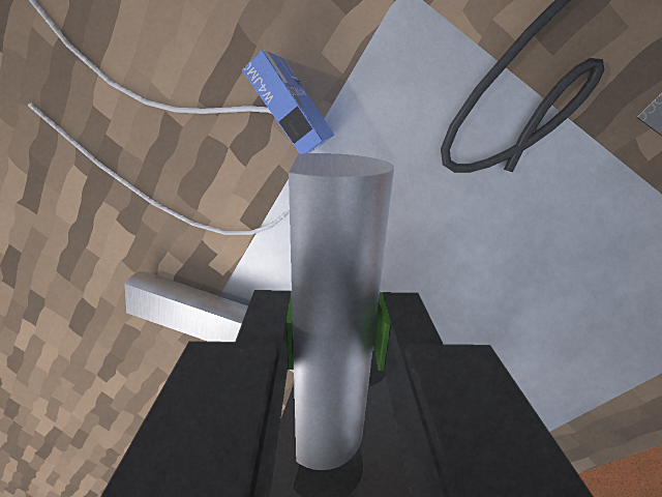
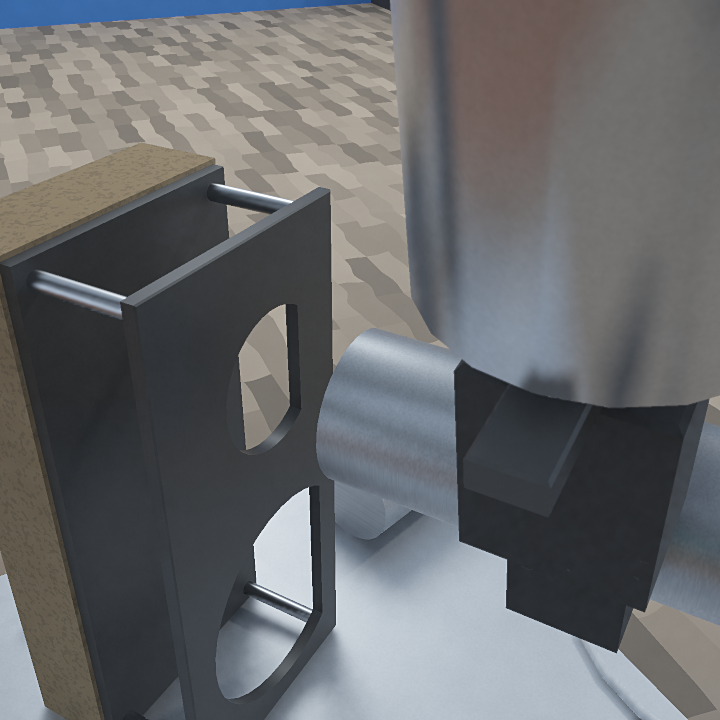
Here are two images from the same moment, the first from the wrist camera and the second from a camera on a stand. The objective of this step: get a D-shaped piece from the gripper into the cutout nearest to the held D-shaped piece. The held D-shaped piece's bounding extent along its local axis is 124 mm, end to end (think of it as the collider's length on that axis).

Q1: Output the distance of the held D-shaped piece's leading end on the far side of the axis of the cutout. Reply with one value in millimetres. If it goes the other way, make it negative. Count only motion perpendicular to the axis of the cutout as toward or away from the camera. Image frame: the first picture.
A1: 0.6
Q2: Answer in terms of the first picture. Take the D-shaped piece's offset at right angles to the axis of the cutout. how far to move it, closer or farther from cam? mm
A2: closer, 0.6 mm
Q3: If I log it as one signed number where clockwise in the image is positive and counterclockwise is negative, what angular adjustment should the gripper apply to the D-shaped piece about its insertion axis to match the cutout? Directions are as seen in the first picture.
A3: 12°
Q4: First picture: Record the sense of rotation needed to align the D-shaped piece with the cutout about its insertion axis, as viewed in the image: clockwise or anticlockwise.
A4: clockwise
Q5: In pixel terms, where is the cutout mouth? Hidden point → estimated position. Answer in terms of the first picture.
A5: [324, 458]
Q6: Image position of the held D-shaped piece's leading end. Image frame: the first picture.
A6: [322, 426]
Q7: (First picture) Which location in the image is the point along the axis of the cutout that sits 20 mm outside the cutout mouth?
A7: [325, 432]
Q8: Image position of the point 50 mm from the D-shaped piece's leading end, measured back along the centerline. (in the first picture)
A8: [324, 346]
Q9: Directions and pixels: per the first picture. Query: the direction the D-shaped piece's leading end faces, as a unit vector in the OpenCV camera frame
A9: [-0.03, 0.90, 0.43]
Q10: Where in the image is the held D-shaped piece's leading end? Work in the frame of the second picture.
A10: [358, 404]
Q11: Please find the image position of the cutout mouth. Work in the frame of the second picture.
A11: [274, 380]
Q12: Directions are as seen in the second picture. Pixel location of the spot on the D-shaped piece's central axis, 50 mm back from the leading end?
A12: [553, 468]
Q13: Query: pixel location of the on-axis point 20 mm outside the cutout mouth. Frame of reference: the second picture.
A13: [341, 402]
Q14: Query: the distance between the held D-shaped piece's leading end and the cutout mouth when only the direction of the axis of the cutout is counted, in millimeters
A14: 23.8 mm
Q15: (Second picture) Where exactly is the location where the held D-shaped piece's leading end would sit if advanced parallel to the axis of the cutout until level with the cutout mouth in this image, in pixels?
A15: [278, 377]
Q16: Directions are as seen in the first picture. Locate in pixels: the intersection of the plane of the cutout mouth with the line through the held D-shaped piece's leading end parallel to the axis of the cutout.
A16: [321, 456]
